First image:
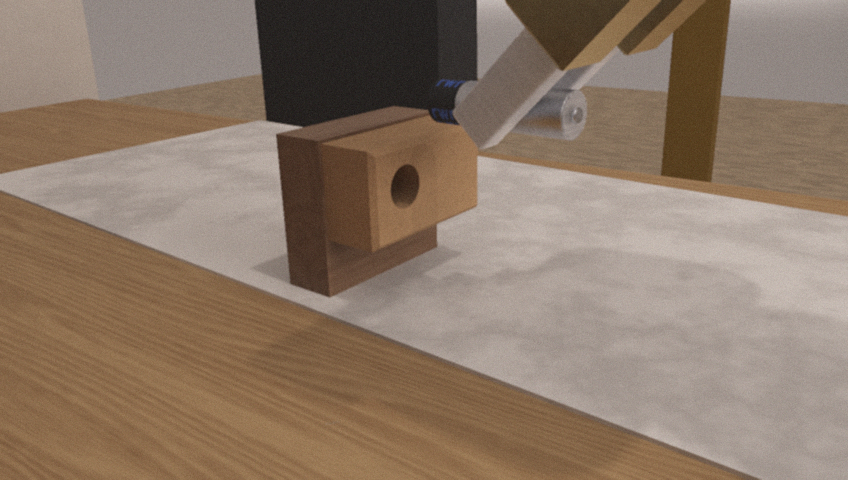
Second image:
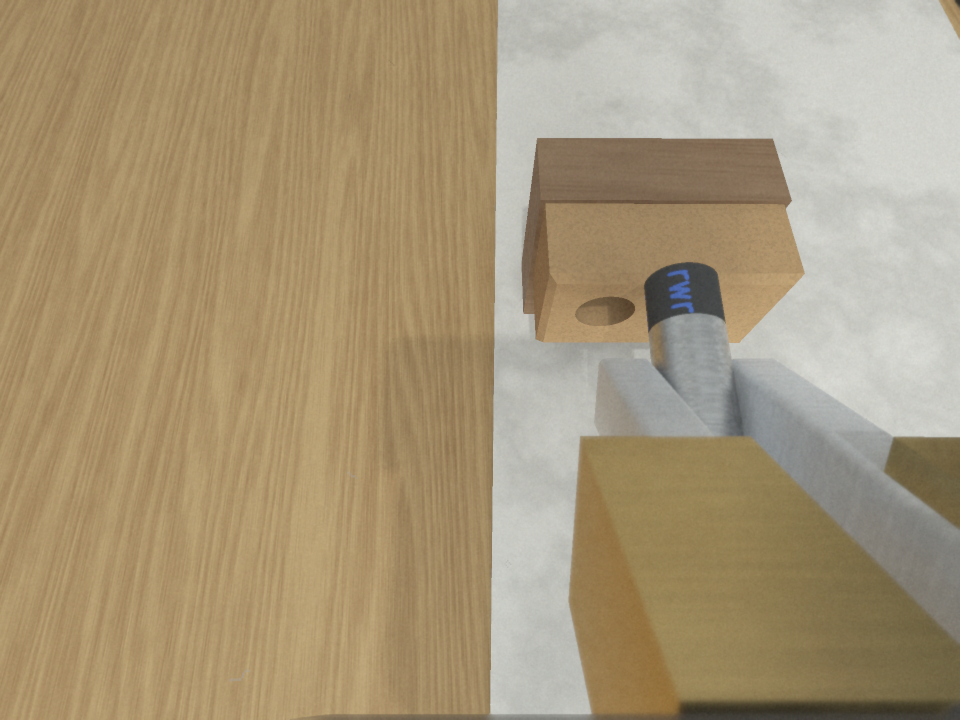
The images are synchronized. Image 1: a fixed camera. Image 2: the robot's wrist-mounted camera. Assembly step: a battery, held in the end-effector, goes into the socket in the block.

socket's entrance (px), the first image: (405, 186)
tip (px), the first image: (440, 100)
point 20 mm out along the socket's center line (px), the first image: (452, 196)
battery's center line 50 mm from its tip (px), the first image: (575, 115)
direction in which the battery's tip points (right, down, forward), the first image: [-0.75, -0.20, 0.63]
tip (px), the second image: (680, 281)
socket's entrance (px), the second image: (604, 312)
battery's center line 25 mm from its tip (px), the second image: (694, 395)
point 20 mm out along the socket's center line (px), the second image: (612, 383)
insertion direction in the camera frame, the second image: [0.00, -0.91, 0.42]
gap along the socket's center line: 9.2 mm
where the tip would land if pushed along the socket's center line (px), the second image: (673, 244)
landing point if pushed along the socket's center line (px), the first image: (418, 98)
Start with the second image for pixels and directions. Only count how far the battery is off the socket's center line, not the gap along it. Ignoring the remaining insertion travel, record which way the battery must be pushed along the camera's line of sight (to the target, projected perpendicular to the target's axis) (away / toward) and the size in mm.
Away, 24.2 mm
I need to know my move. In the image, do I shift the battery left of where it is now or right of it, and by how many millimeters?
Left of it, 17.2 mm
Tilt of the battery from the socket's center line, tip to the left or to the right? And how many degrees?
right, 2.5 degrees
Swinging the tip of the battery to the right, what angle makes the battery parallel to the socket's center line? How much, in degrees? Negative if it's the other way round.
-2.5
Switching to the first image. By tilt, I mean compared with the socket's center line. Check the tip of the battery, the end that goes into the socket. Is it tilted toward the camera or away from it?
Away from it
